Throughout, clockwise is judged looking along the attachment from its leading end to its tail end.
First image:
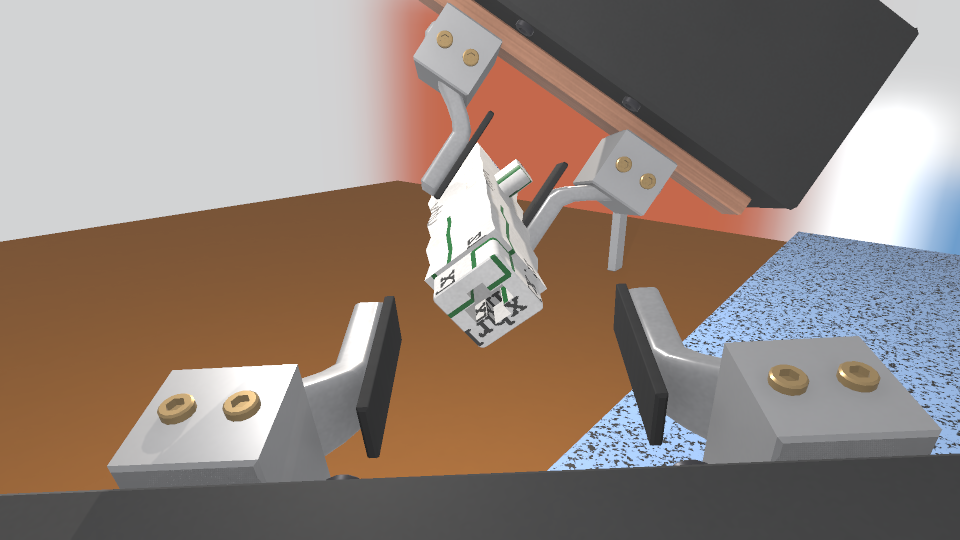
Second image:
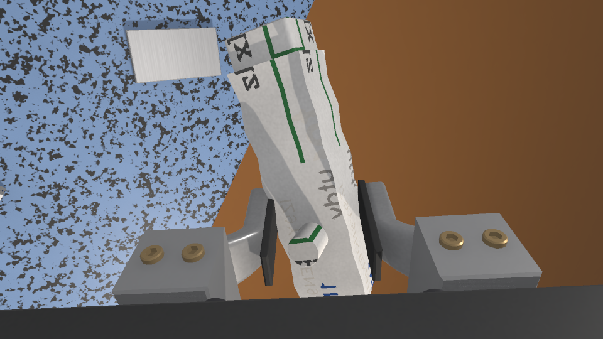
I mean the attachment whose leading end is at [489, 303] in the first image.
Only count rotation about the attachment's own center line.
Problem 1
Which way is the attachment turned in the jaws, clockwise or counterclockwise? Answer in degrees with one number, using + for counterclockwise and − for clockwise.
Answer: -19

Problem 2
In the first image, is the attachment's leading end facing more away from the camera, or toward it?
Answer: toward

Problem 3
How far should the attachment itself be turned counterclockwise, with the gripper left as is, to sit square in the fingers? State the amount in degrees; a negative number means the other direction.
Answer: 19
